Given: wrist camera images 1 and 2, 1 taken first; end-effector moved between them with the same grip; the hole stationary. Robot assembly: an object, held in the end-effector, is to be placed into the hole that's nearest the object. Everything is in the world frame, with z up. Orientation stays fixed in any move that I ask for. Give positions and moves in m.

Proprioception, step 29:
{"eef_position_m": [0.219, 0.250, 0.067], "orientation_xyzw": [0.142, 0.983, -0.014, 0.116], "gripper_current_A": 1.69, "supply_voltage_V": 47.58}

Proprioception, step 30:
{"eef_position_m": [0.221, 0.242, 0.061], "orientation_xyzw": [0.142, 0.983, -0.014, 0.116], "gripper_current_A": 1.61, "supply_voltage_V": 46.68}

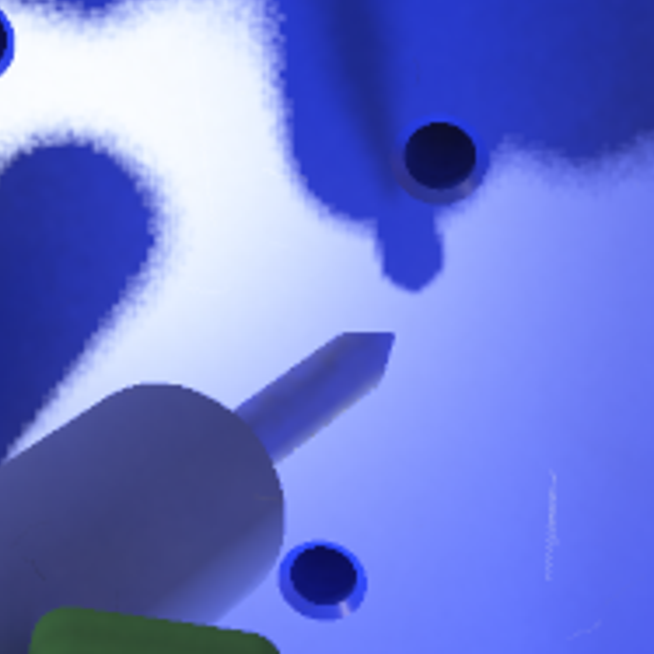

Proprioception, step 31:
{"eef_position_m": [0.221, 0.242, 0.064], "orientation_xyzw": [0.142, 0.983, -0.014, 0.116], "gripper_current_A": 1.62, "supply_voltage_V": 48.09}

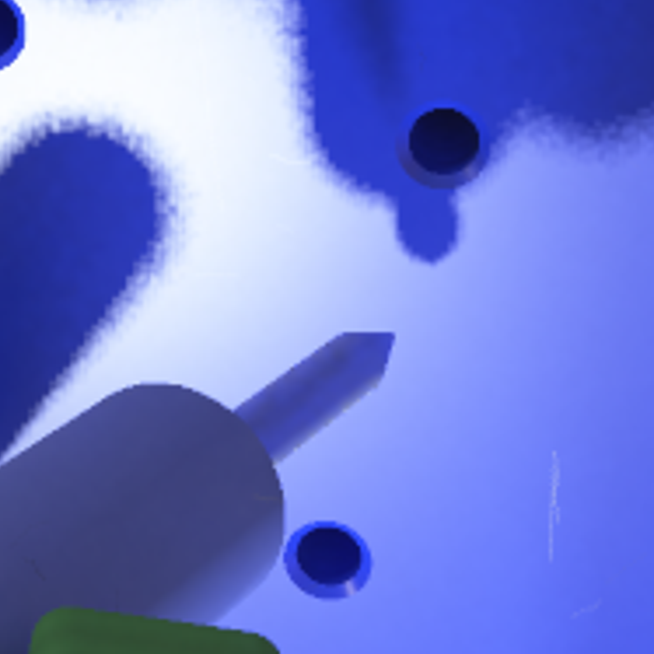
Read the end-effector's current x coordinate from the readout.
0.221
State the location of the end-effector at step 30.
[0.221, 0.242, 0.061]
